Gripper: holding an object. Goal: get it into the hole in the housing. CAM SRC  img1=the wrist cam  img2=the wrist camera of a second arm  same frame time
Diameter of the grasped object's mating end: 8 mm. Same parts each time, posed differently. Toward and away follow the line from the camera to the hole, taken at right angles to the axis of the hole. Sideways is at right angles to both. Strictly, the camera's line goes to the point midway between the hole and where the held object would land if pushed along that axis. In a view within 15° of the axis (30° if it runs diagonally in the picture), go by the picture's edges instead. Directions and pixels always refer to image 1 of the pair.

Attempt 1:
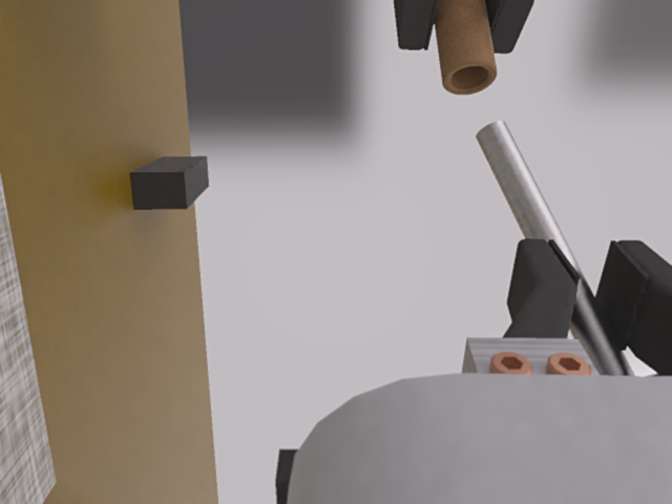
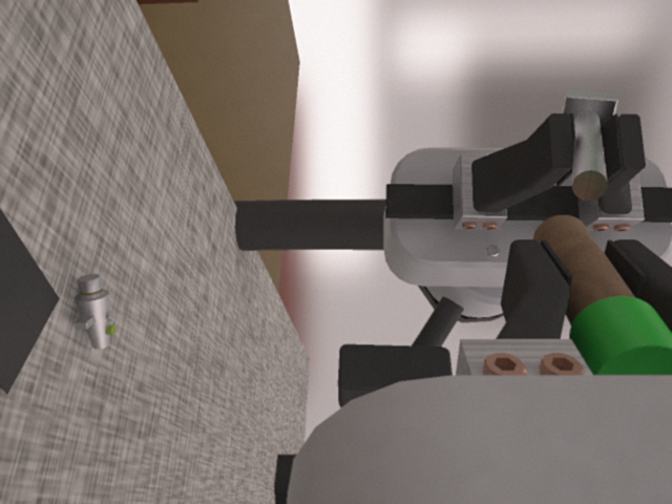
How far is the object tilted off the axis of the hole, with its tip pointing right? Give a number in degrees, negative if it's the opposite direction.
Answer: -15
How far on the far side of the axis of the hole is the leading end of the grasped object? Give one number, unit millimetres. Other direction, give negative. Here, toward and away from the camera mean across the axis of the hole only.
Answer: 13.0
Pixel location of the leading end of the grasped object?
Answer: (490, 130)

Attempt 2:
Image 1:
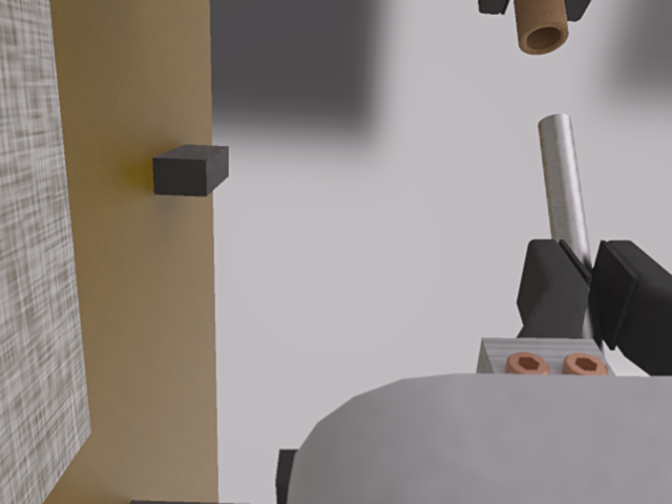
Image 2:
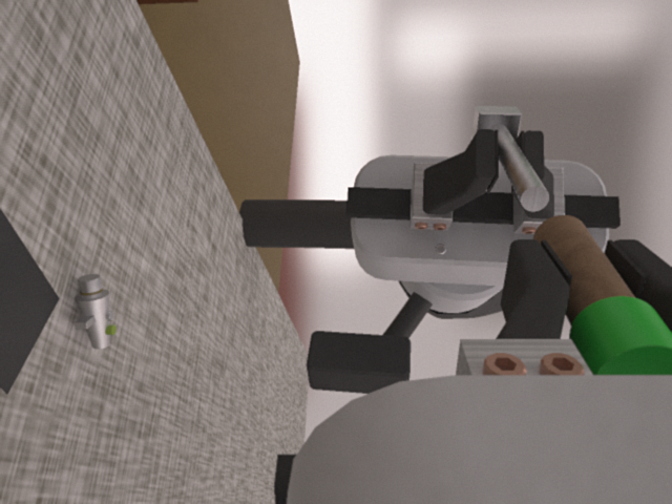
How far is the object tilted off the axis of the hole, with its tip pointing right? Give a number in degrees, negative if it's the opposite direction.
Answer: 0
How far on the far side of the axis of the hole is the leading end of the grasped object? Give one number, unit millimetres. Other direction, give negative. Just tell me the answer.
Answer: -0.5
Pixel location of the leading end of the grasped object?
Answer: (554, 122)

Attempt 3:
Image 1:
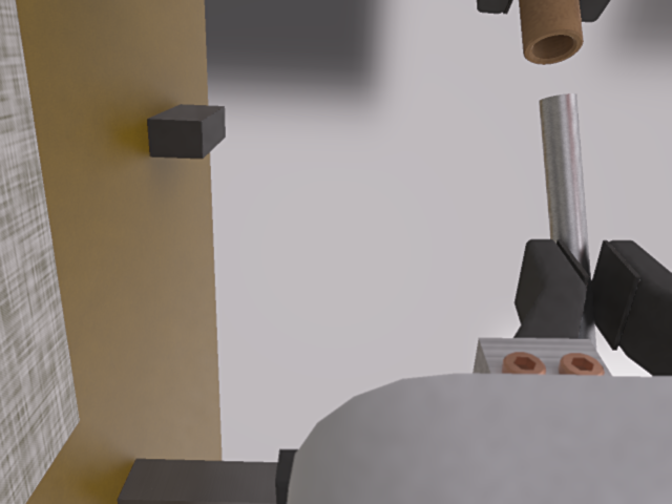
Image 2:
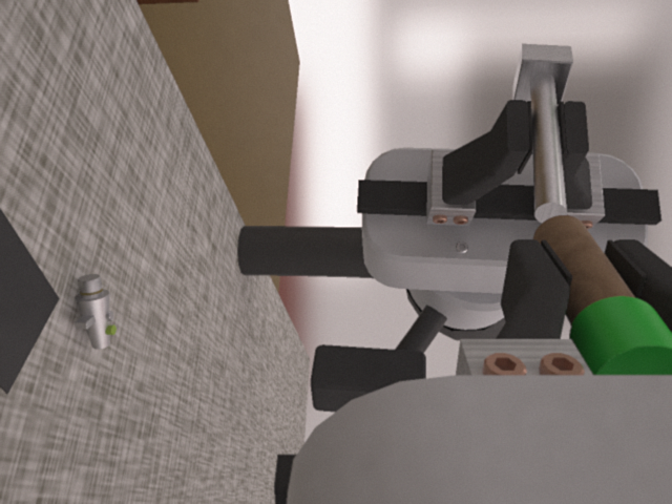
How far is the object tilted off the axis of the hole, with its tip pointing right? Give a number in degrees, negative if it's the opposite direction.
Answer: 1
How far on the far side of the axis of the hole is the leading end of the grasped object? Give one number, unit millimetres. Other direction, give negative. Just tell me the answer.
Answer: 1.4
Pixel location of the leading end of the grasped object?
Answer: (557, 97)

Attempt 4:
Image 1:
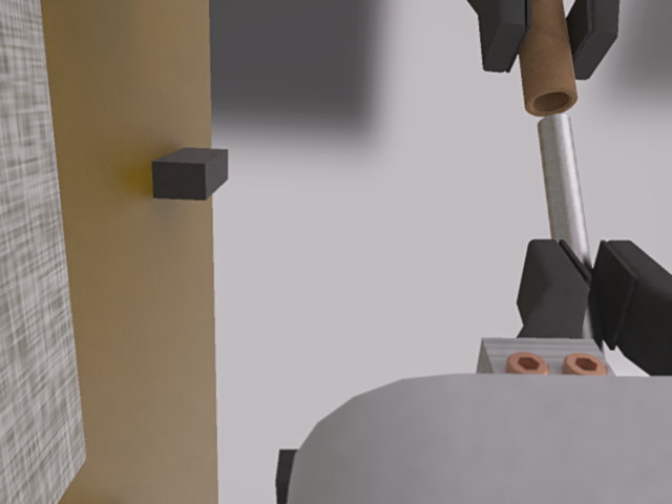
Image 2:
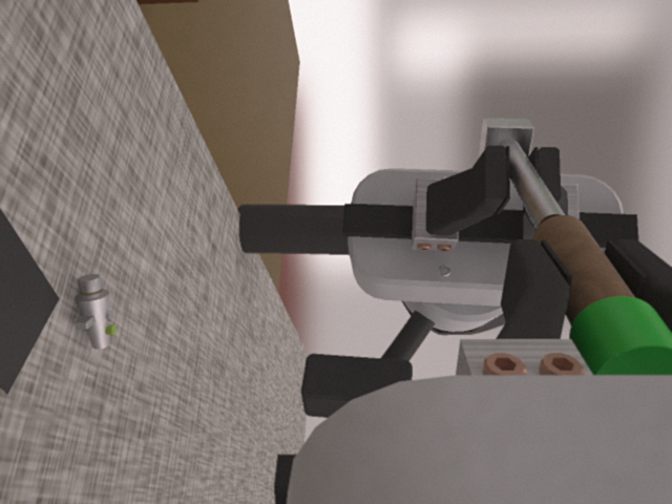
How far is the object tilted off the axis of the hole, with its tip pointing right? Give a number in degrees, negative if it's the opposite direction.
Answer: 0
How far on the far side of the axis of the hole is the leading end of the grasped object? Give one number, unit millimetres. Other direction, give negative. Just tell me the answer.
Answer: 0.0
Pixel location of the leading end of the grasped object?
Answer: (553, 122)

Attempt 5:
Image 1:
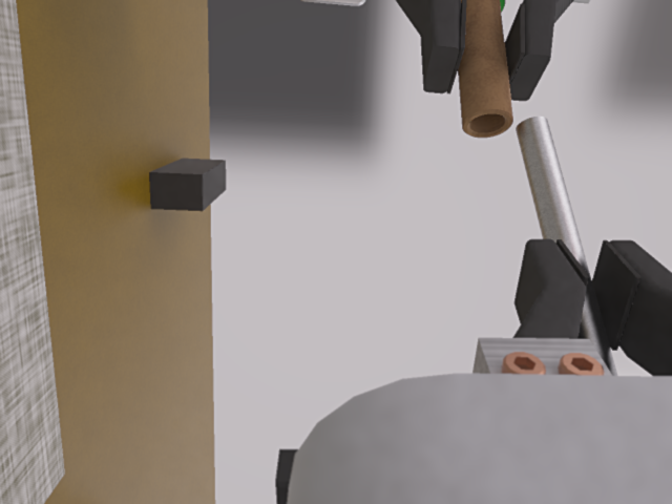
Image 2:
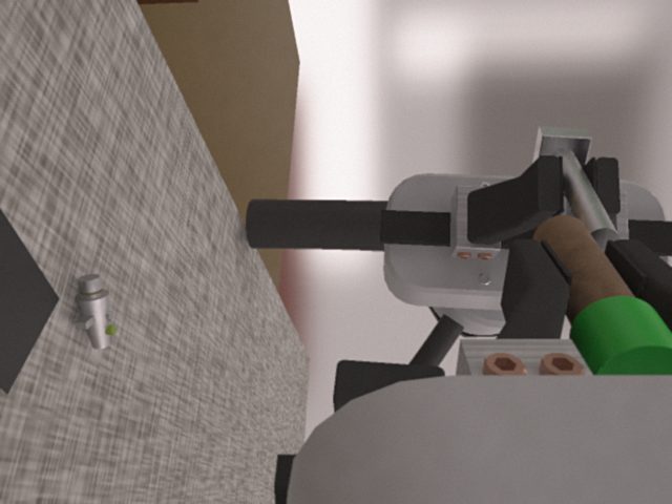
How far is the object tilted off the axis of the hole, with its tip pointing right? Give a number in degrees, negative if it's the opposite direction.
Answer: -6
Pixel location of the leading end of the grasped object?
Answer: (531, 125)

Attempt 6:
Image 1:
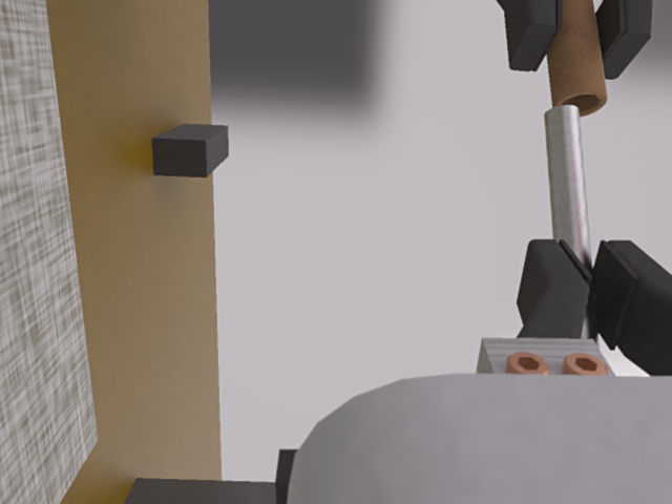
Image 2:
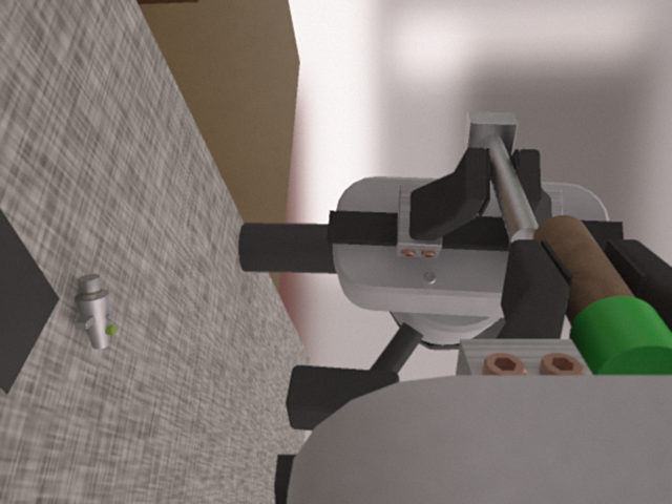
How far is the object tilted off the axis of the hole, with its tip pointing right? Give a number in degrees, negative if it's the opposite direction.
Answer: 2
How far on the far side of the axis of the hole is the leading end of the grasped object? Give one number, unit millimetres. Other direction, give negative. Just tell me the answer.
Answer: -5.8
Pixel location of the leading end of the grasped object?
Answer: (561, 113)
